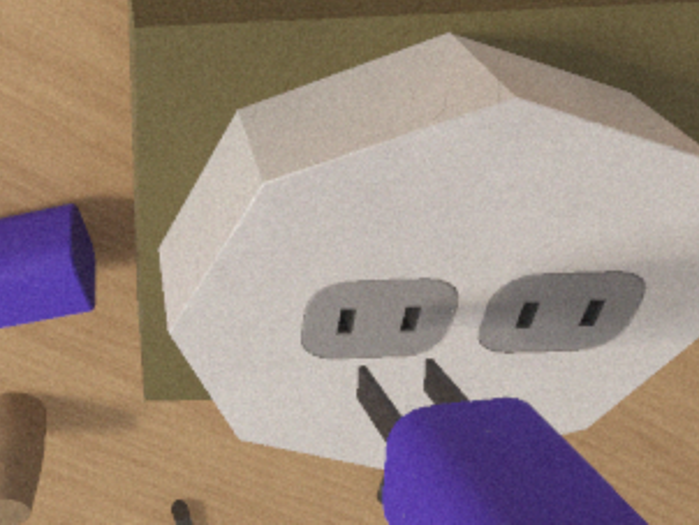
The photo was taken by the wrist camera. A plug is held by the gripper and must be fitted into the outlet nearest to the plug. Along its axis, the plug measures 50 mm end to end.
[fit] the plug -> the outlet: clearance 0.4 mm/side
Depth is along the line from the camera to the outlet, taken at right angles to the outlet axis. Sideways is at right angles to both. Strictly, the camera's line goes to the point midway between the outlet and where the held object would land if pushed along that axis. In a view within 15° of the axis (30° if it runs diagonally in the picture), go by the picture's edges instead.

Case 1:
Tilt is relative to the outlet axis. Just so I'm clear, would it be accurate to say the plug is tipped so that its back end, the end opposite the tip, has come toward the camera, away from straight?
Yes
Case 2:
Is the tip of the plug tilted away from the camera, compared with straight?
Yes
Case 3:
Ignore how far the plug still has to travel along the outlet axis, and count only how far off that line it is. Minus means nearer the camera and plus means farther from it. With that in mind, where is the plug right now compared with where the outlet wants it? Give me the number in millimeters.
-3.7 mm
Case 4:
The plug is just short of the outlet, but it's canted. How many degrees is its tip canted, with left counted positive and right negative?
+13°
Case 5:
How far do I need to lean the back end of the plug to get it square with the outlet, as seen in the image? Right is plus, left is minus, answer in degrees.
-13°
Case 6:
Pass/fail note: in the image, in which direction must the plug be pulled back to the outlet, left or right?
Right
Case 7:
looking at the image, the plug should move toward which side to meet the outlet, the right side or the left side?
the right side
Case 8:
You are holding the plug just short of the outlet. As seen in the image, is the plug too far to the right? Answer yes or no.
No
